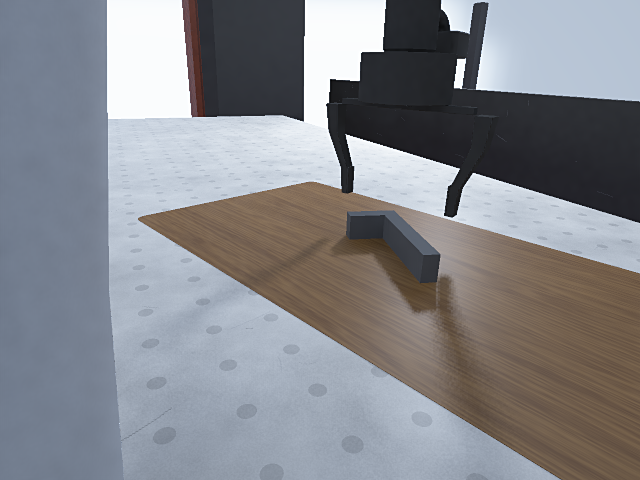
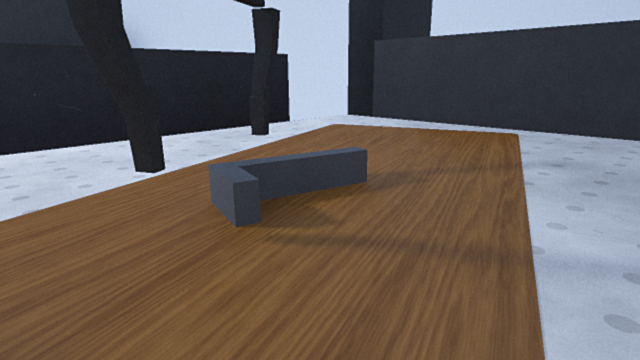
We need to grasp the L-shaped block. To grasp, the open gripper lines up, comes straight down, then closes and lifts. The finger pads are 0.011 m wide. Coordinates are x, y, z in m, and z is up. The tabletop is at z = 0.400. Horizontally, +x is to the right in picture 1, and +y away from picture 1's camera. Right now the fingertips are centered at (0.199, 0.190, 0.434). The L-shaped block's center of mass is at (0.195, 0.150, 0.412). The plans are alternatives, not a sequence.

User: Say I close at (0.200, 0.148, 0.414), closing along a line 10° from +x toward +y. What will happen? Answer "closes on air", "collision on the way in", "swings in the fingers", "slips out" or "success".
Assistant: success

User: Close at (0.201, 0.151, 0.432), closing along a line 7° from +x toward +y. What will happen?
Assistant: The fingers miss it, and close on air.

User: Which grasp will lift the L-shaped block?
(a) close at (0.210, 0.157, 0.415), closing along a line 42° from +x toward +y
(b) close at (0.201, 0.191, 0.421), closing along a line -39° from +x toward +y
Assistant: (a)
